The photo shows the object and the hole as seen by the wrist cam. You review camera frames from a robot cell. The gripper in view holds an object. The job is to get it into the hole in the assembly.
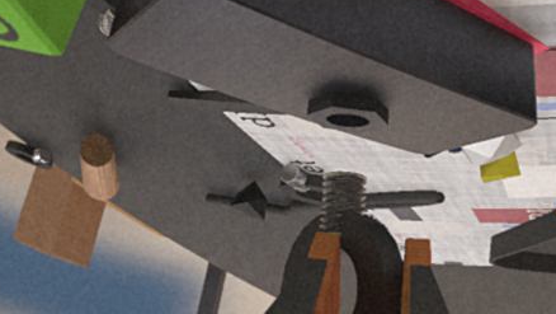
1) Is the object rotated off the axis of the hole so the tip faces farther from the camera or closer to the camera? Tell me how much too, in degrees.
Farther, 0.5°

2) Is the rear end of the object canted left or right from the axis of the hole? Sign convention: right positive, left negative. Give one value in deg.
1.0

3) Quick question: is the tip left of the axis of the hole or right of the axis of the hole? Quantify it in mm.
Right, 0.5 mm

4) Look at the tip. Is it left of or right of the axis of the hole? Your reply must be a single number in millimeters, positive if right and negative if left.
0.5

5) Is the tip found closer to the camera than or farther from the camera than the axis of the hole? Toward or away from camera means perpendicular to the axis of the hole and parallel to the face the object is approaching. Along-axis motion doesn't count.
Closer

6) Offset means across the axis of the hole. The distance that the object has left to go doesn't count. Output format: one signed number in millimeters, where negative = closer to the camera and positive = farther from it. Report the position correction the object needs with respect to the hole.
4.2

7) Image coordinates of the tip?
(345, 176)

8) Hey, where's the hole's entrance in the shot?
(347, 120)

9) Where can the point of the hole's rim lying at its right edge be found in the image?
(369, 122)

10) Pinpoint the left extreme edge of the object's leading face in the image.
(323, 174)

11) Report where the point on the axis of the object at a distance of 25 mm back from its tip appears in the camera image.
(338, 286)

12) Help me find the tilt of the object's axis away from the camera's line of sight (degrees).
76.6°

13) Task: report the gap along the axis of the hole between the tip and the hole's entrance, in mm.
14.5 mm

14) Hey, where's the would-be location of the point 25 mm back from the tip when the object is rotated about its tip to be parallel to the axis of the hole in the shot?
(336, 286)

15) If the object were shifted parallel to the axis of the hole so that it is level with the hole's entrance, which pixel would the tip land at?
(350, 115)
